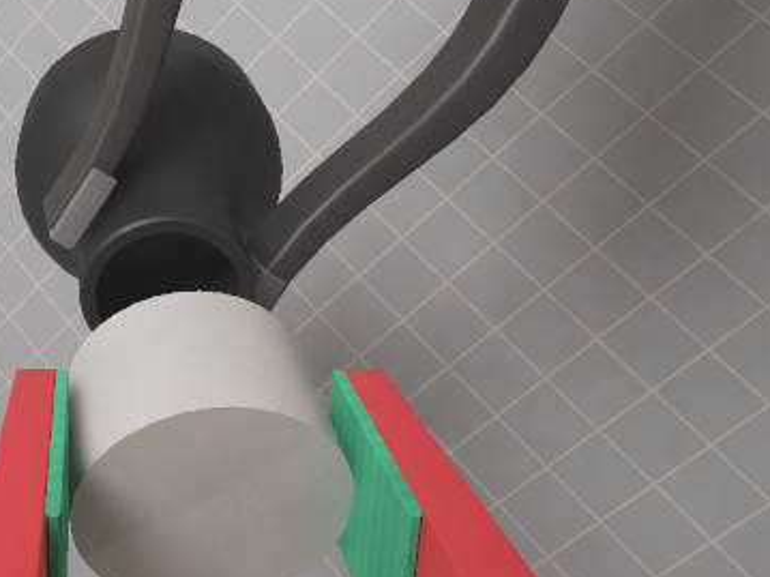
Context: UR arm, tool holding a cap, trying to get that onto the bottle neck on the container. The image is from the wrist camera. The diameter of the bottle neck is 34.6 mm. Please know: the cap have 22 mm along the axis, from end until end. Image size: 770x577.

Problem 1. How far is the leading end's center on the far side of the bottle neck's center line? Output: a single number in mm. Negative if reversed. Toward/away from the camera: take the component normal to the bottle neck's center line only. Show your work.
Leading end at (184, 386), bottle neck at (167, 296)
Gap along the axis ≈ 28.6 mm
Pushed straight on, it lands at (168, 284)
Its miss has a component of 11.7 px to the near side
Scale that way ≈ 4.38 px/mm
Offset = 11.7 / 4.38 = 2.7 mm
Final answer: -2.7
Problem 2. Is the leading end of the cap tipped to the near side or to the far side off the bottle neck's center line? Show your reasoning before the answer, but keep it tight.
If it were straight, the cap would be seen about 41° from end-on
It's seen about 46° from end-on
Its tail end leans 46 - 41 = 5° to the far side, so its leading end points to the near side
Final answer: Near side
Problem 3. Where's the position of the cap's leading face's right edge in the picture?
(302, 366)
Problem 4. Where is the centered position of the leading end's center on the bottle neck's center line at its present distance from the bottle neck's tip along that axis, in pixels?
(184, 400)
